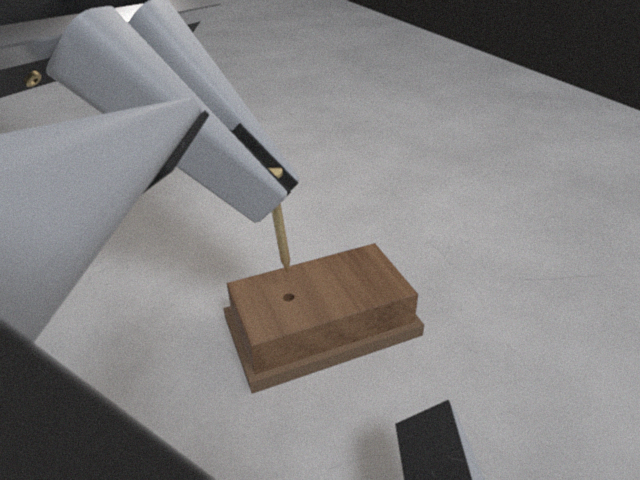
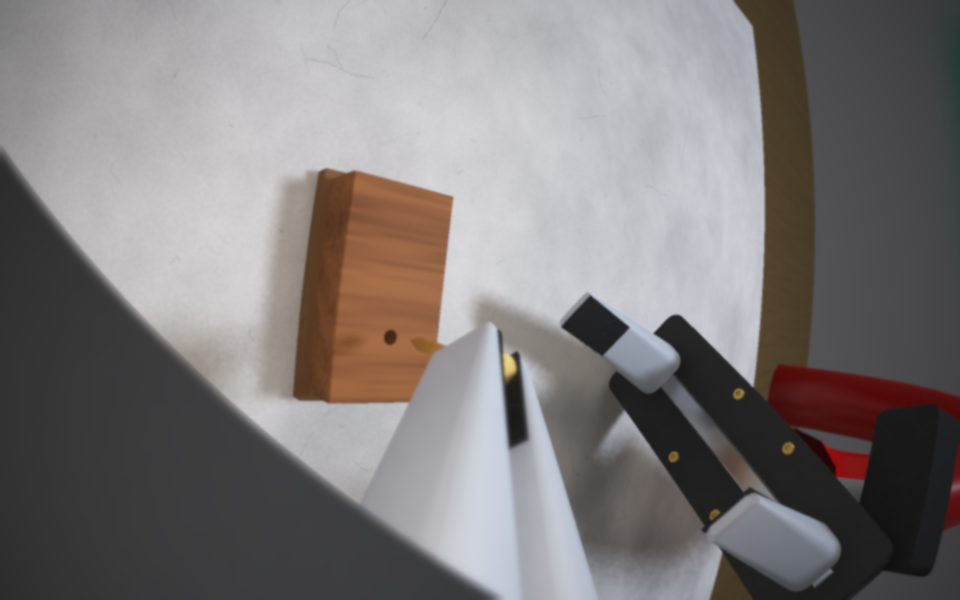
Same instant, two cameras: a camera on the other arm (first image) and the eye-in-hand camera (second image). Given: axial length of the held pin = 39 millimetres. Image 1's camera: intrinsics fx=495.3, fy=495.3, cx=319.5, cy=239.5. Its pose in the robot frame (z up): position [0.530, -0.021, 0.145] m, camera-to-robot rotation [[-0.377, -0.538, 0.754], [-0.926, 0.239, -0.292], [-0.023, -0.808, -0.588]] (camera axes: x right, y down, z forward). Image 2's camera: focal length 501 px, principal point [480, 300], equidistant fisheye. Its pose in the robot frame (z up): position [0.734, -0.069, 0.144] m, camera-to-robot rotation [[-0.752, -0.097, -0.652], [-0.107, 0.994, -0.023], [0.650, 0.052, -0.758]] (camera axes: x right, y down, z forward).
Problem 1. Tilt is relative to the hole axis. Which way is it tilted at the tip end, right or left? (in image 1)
right
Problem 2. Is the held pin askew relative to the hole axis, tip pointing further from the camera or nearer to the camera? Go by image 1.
nearer
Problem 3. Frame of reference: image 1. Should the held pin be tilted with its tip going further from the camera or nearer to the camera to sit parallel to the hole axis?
further
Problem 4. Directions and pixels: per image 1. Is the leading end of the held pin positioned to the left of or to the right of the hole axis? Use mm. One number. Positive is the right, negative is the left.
0
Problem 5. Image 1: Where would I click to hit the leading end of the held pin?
[287, 272]
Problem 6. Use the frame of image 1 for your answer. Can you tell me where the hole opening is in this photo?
[288, 297]
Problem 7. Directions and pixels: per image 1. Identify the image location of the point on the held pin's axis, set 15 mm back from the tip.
[281, 236]
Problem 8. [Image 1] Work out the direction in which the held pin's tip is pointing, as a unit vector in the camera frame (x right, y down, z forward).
[0.11, 0.84, 0.54]
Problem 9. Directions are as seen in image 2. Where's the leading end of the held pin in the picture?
[411, 340]
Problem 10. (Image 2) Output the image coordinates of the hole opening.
[390, 337]
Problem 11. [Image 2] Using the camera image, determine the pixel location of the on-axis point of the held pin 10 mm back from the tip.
[429, 347]
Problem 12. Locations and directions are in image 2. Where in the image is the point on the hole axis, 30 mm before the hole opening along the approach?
[454, 351]
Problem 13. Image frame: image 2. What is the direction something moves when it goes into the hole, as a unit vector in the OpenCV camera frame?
[-0.65, -0.05, 0.76]
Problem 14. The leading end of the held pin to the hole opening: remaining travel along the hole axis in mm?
11 mm
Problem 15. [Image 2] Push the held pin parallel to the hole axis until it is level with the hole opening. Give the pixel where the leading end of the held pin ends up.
[389, 335]
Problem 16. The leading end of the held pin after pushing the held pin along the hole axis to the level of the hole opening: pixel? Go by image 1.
[289, 296]
